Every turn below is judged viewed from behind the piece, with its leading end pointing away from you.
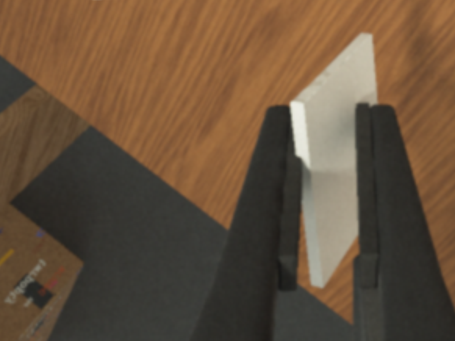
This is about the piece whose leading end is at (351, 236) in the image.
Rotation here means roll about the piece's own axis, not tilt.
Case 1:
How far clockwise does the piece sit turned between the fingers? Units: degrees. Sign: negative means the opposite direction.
+27
